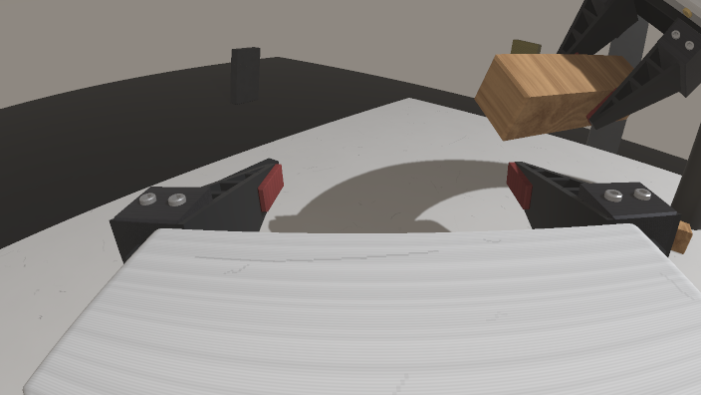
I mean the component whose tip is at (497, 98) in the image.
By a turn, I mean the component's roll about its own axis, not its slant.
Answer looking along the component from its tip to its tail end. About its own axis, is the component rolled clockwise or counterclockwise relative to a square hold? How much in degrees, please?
clockwise, 7°
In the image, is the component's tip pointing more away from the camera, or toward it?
toward
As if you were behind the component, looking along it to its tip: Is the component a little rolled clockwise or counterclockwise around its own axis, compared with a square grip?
counterclockwise
